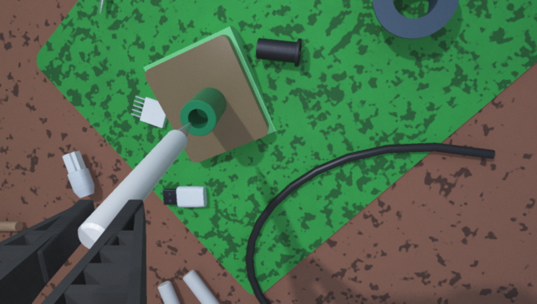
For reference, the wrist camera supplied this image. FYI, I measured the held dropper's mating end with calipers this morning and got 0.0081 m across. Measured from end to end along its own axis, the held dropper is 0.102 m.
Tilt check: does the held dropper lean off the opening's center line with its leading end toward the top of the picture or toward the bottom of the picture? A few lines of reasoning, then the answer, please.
Leading end at (190, 123)
50 mm back along its center line: (156, 164)
If it were straight, that would be at (161, 157)
The difference has a component of 6.6 px toward the bottom of the picture
At about 2.12 px/mm, that's 6.6 / 2.12 = 3.1 mm
Its tail end leans asin(3.1 / 50) = 4° that way, so its leading end points toward the top of the picture
Answer: Up

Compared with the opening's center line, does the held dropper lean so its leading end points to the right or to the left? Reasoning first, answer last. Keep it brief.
Leading end at (190, 123)
50 mm back along its center line: (156, 164)
If it were straight, that would be at (161, 157)
The difference has a component of 6.2 px to the left
At about 2.24 px/mm, that's 6.2 / 2.24 = 2.8 mm
Its tail end leans asin(2.8 / 50) = 3° that way, so its leading end points to the right
Answer: Right

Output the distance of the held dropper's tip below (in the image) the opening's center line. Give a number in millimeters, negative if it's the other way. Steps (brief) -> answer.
Leading end at (190, 123), opening at (197, 118)
Gap along the axis ≈ 12.2 mm
Pushed straight in, it lands at (195, 117)
Its miss has a component of 1.0 px toward the top of the picture
Scale that way ≈ 1.63 px/mm
Offset = 1.0 / 1.63 = 0.6 mm
Answer: -0.6

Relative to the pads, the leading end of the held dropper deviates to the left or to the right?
Right

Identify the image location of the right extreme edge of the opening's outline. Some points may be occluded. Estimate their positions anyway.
(207, 118)

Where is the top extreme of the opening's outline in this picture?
(197, 108)

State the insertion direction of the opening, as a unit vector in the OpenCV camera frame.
[0.07, -0.39, 0.92]

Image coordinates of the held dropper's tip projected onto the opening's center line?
(192, 124)
